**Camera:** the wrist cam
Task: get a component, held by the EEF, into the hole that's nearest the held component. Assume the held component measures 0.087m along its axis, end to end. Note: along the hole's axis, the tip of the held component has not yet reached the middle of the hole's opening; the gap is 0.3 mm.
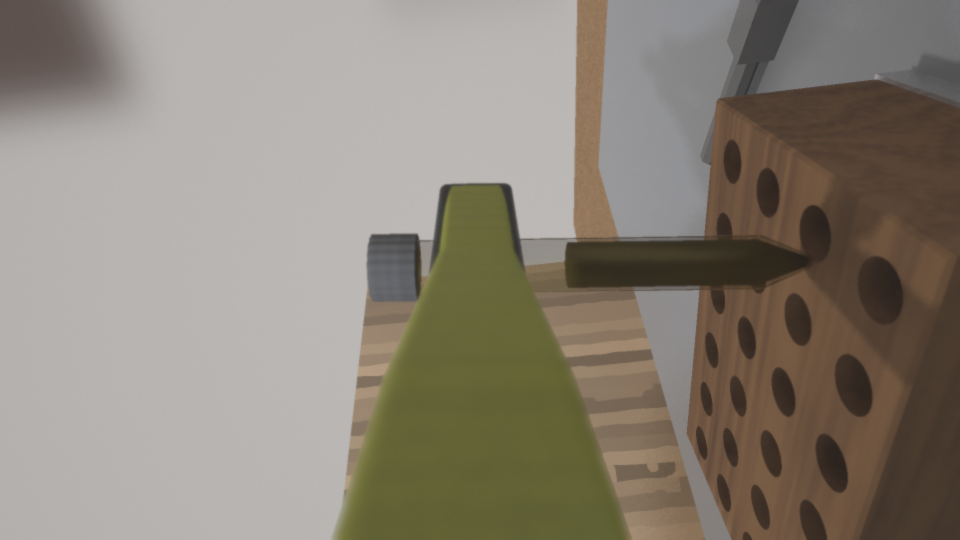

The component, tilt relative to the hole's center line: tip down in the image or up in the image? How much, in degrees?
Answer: down, 5.2 degrees
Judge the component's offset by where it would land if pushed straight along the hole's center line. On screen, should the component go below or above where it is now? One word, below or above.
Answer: above
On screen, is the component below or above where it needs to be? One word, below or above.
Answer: below
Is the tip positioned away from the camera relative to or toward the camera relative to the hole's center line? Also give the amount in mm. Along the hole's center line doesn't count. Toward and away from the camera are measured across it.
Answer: away, 2.8 mm
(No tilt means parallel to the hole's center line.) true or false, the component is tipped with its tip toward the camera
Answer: false
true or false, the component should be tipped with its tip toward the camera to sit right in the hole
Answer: true
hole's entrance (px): [814, 233]
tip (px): [808, 261]
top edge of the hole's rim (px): [810, 205]
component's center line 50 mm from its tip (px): [559, 265]
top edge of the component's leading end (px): [808, 254]
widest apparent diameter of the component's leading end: 13 px
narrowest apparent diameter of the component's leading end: 8 px
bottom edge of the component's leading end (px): [808, 268]
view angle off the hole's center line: 62.5 degrees
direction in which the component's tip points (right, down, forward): [1.00, -0.01, 0.01]
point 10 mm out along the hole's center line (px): [762, 239]
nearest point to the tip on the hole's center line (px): [812, 233]
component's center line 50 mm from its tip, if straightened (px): [559, 287]
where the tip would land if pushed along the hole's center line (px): [810, 261]
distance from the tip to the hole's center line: 6.0 mm
